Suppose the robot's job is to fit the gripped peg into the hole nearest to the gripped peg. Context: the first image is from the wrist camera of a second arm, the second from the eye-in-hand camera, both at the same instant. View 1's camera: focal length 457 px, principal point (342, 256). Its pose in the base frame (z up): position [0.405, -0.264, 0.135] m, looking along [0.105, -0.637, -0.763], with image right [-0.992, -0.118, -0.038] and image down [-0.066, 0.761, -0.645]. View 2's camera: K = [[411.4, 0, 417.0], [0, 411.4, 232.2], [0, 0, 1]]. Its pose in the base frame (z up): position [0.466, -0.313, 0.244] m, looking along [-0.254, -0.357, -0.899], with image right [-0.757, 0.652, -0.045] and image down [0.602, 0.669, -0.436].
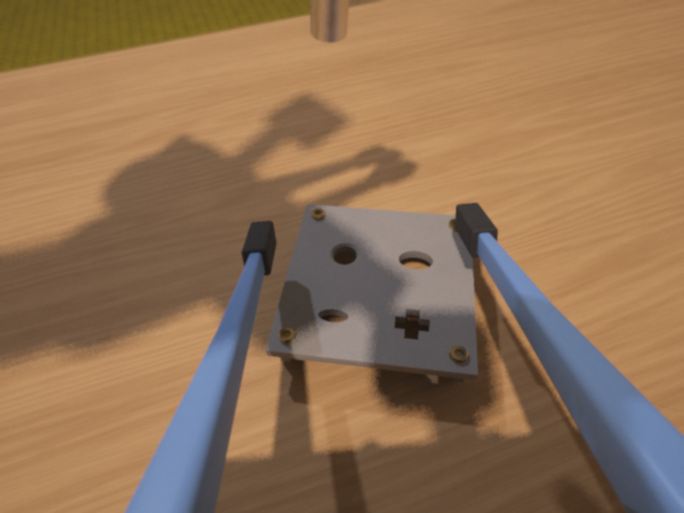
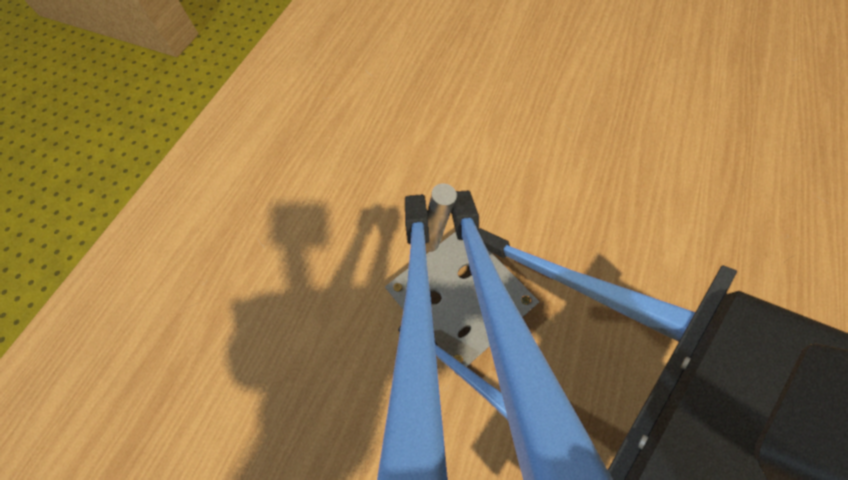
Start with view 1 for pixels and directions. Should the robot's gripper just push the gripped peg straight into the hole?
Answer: No. Tilt the gripped peg's rear end 5° left and 6° away from the camera, pivoting on its tip. Move the gripped peg 1 mm right and 1 mm towards the camera. Then guide it straight in.
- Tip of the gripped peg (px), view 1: (328, 32)
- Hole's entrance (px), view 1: (344, 253)
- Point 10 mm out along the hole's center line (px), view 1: (343, 234)
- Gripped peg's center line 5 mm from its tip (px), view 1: (329, 10)
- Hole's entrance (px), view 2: (434, 296)
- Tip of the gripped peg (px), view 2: (429, 242)
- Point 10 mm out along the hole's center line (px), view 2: (434, 291)
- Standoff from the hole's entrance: 76 mm
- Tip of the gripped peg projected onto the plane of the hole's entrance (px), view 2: (431, 297)
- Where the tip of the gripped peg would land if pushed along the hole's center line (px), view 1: (341, 251)
